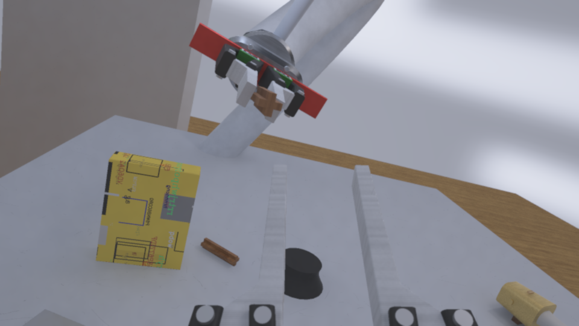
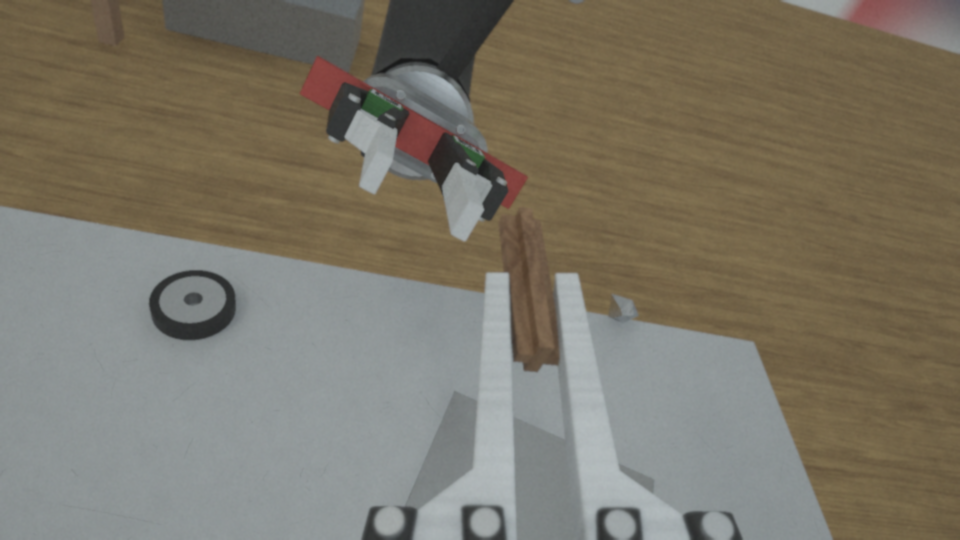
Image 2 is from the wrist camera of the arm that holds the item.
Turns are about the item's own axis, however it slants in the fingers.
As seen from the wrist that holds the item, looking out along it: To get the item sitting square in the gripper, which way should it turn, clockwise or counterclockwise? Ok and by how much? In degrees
counterclockwise, 16°
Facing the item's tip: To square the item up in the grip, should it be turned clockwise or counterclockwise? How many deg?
clockwise, 16°
